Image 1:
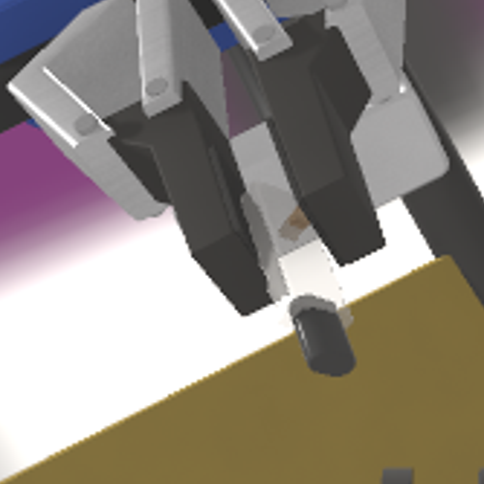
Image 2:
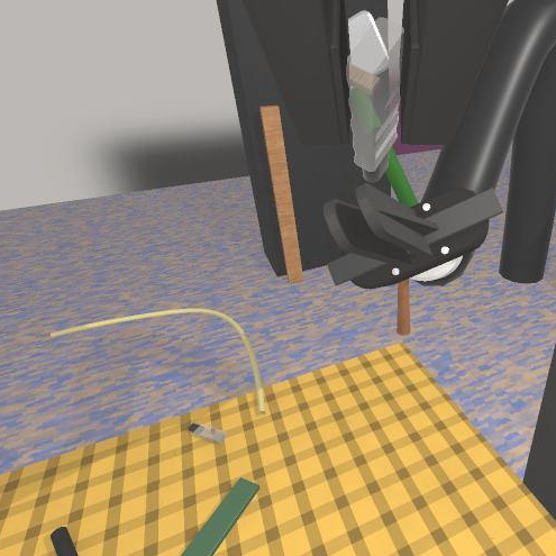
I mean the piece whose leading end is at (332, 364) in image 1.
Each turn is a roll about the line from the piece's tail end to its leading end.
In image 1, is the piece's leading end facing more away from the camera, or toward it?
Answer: toward
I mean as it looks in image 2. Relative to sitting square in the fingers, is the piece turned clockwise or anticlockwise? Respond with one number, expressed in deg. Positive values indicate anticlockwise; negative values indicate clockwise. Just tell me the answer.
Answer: -31
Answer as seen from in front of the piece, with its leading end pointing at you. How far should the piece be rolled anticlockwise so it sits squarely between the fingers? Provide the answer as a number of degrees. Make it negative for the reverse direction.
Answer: -31
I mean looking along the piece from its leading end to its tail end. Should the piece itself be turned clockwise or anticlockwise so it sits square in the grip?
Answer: clockwise
